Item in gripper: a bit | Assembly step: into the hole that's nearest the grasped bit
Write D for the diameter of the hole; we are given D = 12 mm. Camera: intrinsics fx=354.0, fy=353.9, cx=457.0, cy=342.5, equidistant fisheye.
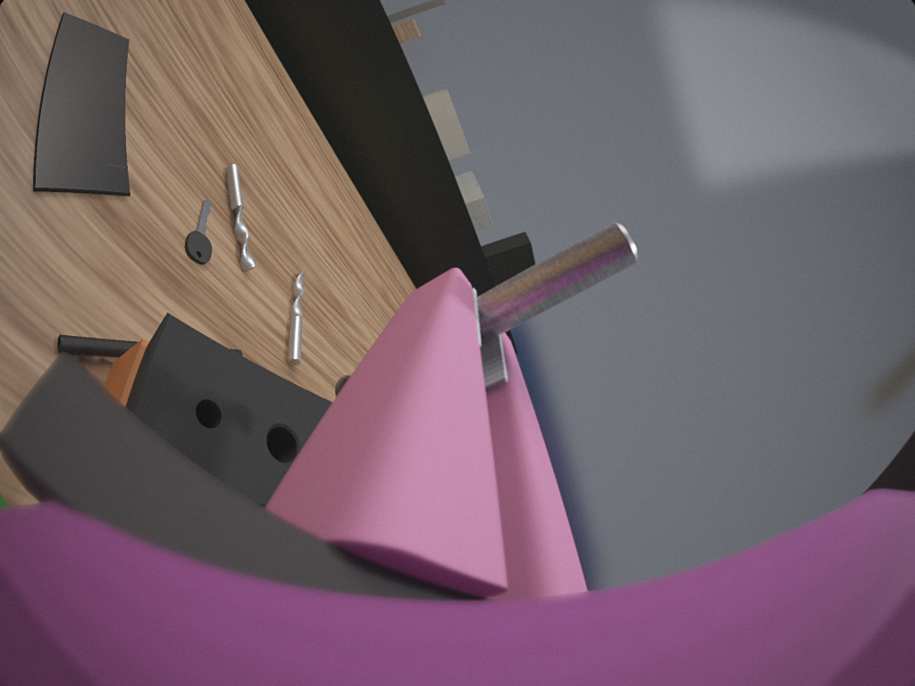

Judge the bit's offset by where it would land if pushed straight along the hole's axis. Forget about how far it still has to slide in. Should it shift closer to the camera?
Yes
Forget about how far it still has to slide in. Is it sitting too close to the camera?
No
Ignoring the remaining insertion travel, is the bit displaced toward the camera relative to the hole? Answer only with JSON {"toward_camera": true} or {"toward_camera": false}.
{"toward_camera": false}
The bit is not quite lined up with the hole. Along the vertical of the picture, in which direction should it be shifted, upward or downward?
Downward
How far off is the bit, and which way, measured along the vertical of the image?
4.9 mm toward the top
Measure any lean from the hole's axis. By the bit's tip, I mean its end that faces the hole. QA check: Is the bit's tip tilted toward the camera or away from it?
The tip is tilted 2° away from the camera.
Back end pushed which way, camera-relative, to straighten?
Away from the camera.
